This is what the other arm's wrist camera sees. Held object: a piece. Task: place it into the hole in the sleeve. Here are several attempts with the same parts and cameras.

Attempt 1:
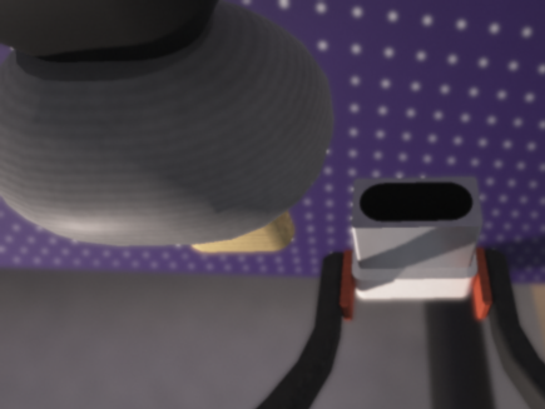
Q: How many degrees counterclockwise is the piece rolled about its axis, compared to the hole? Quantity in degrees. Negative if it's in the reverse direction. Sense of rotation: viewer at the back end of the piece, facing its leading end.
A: 0.0
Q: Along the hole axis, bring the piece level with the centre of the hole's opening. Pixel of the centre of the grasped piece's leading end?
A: (245, 240)

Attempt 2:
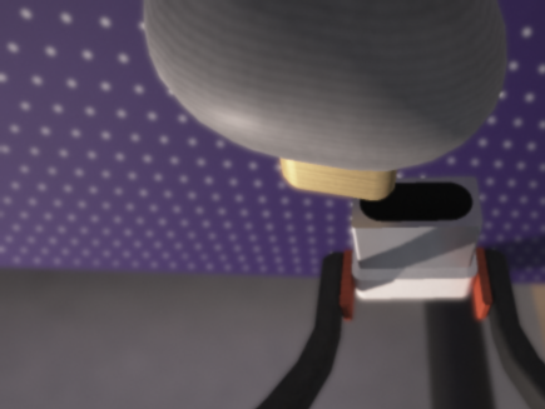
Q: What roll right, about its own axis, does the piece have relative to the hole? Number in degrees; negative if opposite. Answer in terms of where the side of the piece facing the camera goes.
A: -5.6
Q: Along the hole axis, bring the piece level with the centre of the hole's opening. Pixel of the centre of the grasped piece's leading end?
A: (345, 210)

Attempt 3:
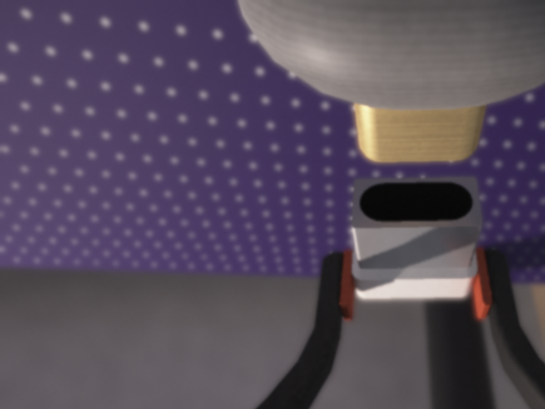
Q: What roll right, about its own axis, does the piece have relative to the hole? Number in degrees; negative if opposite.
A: 0.0
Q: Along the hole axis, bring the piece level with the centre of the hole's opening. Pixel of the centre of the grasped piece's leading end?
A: (415, 201)

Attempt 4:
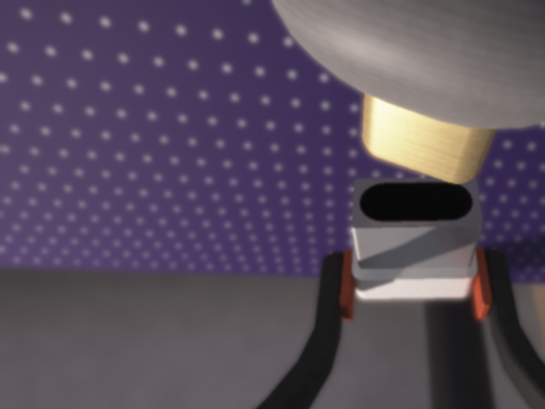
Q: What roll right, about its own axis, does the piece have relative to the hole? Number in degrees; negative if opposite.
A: -19.9
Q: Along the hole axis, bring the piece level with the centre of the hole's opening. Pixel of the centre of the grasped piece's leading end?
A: (417, 212)
